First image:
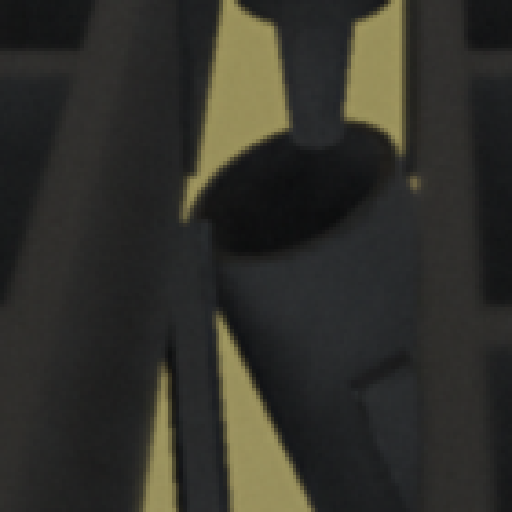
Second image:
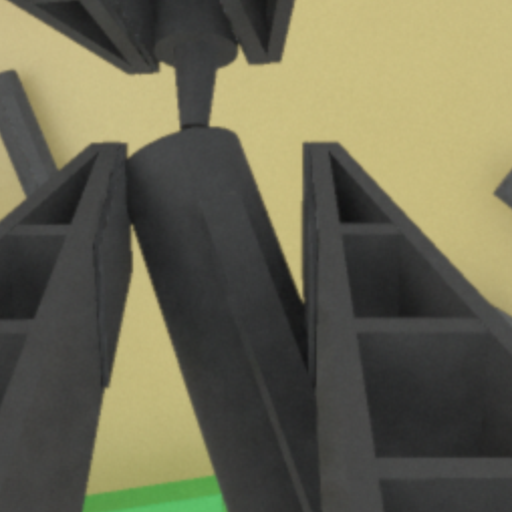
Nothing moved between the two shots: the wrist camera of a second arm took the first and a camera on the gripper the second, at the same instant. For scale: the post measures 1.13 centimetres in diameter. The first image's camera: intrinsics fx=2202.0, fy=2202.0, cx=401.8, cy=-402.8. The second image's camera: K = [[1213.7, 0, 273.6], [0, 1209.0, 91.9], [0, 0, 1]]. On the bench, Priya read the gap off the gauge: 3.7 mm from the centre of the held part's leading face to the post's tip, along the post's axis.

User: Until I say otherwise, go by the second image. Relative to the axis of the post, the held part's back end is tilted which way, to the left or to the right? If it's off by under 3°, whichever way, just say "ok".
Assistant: Right
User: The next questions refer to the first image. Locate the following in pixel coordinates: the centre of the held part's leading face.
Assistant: (289, 188)
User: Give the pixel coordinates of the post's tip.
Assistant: (316, 134)
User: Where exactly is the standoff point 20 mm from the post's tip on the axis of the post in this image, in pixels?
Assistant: (320, 398)
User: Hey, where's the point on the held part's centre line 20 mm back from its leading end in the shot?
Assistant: (394, 423)
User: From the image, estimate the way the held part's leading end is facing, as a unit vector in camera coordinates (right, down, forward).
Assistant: [-0.33, -0.88, -0.34]
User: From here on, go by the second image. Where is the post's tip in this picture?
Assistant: (194, 129)
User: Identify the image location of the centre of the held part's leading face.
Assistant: (177, 158)
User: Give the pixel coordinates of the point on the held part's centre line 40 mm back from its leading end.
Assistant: (300, 498)
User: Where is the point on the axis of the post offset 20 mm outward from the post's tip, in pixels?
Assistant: (189, 295)
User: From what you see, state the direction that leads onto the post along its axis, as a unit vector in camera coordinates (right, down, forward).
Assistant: [-0.01, -0.90, 0.44]
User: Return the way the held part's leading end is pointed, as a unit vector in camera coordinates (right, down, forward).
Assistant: [-0.34, -0.84, 0.42]
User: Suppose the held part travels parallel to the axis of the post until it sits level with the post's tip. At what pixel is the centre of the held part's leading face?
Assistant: (178, 128)
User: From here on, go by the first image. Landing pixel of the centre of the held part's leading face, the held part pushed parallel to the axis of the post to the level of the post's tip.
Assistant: (288, 137)
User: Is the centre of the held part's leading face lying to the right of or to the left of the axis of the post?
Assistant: Left
